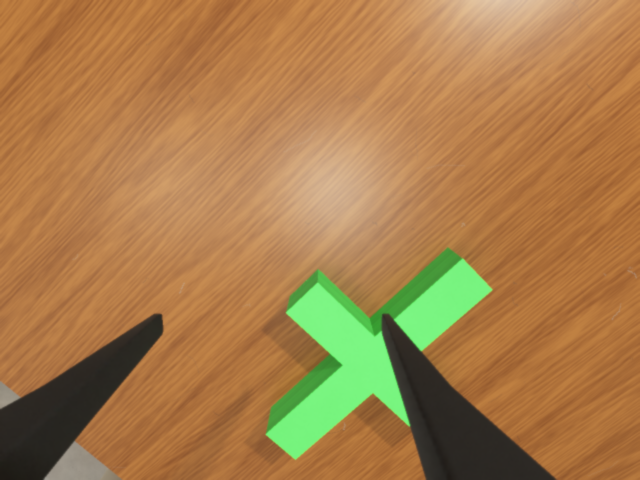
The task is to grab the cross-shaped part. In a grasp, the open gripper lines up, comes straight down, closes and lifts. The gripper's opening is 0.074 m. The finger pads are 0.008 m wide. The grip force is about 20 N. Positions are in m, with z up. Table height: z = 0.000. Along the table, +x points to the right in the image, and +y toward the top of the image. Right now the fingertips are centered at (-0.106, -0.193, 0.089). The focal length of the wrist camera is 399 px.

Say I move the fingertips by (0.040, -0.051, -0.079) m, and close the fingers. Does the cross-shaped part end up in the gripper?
Yes.

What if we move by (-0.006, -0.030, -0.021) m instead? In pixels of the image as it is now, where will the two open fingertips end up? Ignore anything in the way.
(176, 369) and (357, 369)

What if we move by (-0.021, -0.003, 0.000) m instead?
(103, 330) and (320, 330)
